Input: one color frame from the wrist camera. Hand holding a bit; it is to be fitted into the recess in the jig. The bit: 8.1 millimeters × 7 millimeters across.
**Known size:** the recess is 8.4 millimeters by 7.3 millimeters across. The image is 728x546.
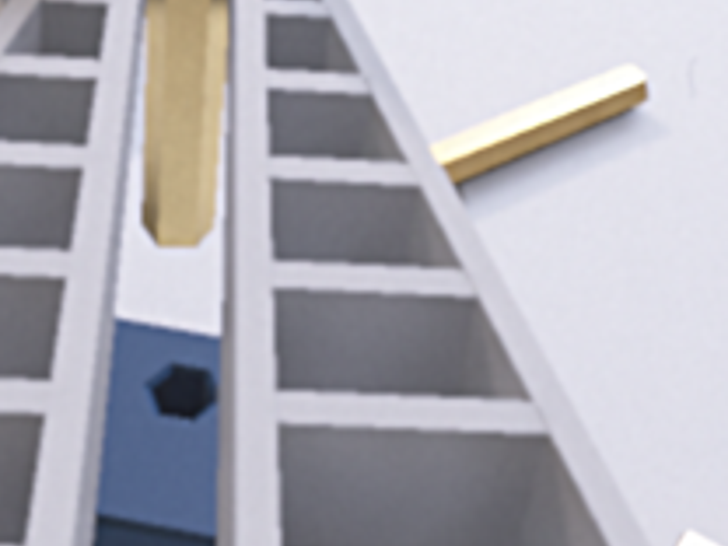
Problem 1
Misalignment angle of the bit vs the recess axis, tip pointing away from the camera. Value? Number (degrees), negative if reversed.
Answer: -1.1
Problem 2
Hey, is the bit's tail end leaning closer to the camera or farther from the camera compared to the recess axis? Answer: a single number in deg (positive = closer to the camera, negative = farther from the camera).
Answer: -1.1
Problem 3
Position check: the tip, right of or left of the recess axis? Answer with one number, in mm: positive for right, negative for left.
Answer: -1.9
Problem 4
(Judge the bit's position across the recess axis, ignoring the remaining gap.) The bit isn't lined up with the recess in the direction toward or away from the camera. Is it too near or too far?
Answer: Too near
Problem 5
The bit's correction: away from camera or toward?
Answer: Away from the camera.
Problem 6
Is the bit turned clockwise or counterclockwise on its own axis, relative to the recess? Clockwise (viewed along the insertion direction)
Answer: counterclockwise
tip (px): [177, 229]
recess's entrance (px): [182, 391]
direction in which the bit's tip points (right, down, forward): [-0.08, 0.85, 0.52]
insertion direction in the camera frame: [-0.09, 0.84, 0.53]
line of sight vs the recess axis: 41.8 deg
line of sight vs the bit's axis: 49.1 deg
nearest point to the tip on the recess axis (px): [197, 194]
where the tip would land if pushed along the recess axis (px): [165, 429]
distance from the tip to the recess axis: 6.2 mm
